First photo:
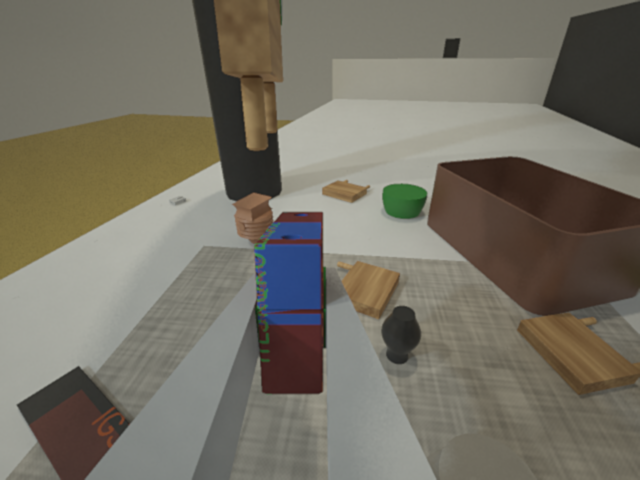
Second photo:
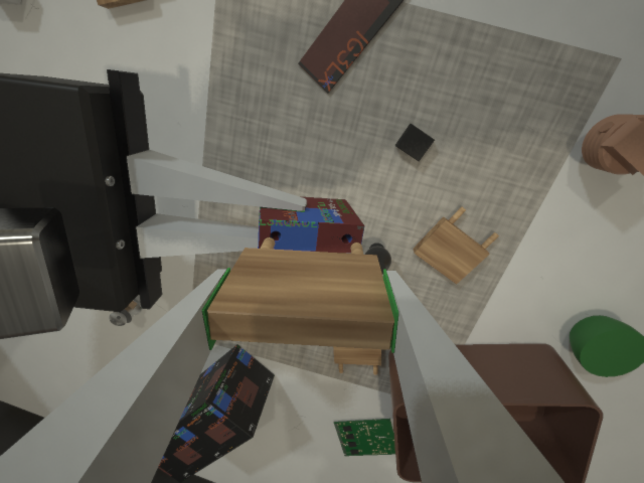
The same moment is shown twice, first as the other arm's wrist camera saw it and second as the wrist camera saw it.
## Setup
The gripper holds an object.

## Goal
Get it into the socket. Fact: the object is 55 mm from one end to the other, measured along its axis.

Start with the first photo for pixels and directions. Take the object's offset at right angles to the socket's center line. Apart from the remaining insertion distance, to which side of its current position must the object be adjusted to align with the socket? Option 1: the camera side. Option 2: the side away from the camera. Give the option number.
2

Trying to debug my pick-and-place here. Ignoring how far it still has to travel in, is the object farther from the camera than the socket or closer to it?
Closer

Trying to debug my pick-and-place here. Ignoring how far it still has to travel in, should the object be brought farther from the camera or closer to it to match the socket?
Farther

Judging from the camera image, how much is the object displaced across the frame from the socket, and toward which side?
9 mm toward the left

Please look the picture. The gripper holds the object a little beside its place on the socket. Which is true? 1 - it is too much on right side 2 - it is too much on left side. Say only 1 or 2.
2

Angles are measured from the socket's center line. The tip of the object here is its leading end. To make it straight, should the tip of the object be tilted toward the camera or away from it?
The tip should be tilted 11° toward the camera.

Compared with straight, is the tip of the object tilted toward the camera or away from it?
The tip is tilted 11° away from the camera.

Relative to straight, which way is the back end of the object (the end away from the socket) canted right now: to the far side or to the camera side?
Camera side
